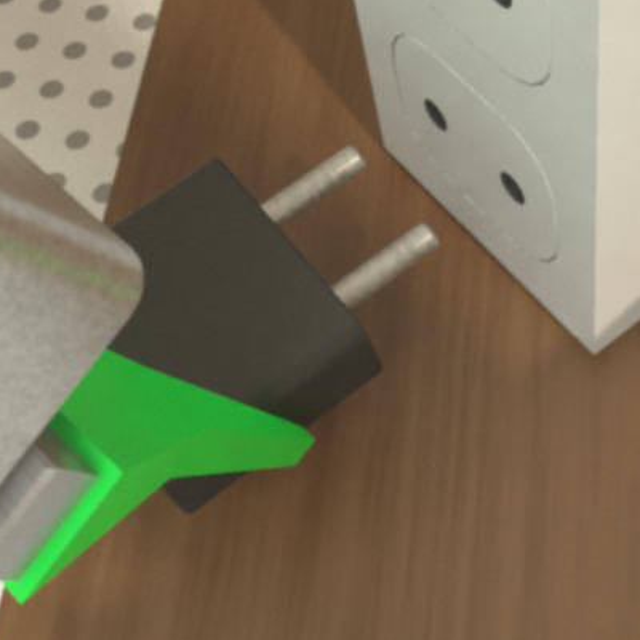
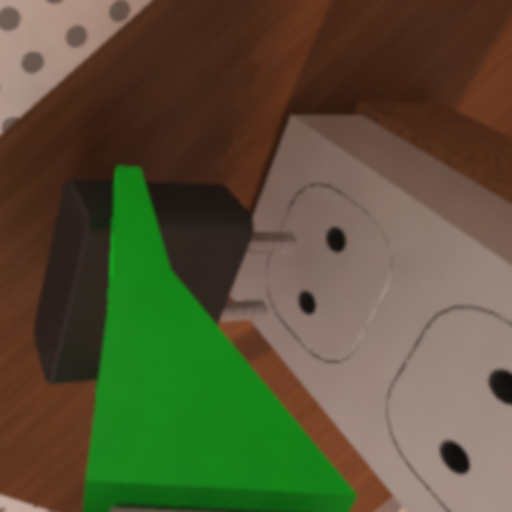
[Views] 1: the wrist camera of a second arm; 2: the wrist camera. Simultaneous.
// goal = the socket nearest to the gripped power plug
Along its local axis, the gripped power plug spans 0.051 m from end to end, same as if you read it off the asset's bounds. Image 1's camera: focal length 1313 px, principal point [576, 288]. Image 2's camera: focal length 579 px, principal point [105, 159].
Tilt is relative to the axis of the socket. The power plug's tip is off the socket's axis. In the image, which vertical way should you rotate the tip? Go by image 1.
Down

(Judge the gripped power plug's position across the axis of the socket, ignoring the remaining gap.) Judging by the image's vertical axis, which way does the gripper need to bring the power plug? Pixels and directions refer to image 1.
Down

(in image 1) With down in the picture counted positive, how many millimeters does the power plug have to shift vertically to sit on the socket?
1.3 mm

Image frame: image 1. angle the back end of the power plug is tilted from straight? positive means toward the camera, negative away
-6°

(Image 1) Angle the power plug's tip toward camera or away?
away

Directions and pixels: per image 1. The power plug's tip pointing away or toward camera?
toward
